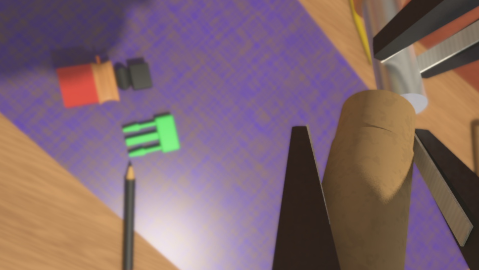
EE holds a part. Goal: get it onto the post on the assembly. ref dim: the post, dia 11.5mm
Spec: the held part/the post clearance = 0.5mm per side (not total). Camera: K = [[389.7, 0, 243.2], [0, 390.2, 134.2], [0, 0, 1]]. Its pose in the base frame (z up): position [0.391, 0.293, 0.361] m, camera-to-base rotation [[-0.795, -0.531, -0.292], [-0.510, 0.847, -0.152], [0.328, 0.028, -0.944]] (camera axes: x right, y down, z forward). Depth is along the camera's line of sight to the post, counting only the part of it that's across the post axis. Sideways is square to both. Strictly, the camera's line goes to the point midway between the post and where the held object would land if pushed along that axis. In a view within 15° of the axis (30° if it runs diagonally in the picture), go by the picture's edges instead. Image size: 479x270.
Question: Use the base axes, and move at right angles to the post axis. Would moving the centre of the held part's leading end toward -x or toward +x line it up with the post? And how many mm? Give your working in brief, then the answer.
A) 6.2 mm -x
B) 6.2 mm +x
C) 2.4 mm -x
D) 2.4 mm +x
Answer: Move to the right ≈ 6.6 mm, along [-0.52, -0.57, 0.63]
Move away from the viewer ≈ 3.5 mm, along [-0.80, 0.07, -0.60]
x: 6.6 × -0.52 + 3.5 × -0.8 = -6.2 mm
Answer: A
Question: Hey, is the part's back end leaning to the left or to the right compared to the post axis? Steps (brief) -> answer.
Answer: Leading end at (377, 114)
30 mm back along its center line: (359, 218)
If it were straight, that would be at (398, 231)
The difference has a component of 34.1 px to the left
At about 4.91 px/mm, that's 34.1 / 4.91 = 6.9 mm
Its back end leans asin(6.9 / 30) = 13° that way, so its leading end points to the right
Answer: Left
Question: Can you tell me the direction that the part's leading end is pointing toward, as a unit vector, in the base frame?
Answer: [-0.02, -0.89, -0.46]
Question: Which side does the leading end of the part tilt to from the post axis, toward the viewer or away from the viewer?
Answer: Away
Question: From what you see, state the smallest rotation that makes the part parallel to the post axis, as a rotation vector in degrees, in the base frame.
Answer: [4, -8, 16]
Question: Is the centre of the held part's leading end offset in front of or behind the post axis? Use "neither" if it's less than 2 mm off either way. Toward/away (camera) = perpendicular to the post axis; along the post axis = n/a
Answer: In front
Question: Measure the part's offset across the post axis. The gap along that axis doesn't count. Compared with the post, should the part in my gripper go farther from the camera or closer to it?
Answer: It should go farther from the camera.
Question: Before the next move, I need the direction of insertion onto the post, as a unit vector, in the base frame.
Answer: [0.30, -0.82, -0.49]
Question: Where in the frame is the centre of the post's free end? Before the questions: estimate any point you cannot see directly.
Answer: (403, 106)
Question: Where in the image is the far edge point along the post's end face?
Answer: (405, 117)
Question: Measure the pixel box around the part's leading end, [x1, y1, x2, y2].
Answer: [341, 88, 415, 137]
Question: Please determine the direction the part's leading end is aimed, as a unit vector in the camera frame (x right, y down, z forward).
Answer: [0.32, -0.76, 0.57]
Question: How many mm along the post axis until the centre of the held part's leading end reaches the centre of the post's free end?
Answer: 2.9 mm
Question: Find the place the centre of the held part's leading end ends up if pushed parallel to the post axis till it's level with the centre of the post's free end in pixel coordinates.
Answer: (375, 104)
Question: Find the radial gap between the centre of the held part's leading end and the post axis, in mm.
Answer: 7.5
